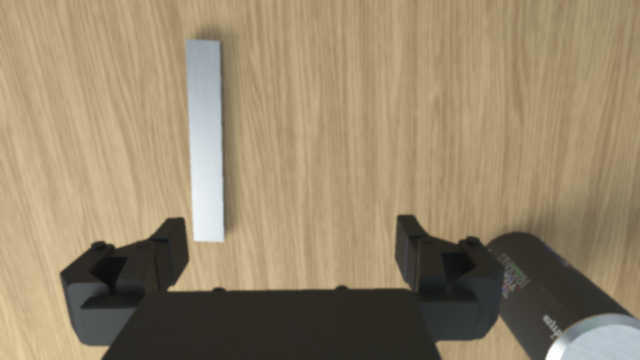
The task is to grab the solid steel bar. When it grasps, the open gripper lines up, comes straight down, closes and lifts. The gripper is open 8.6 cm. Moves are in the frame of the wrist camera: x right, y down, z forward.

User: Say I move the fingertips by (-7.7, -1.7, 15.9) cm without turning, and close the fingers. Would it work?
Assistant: Yes.
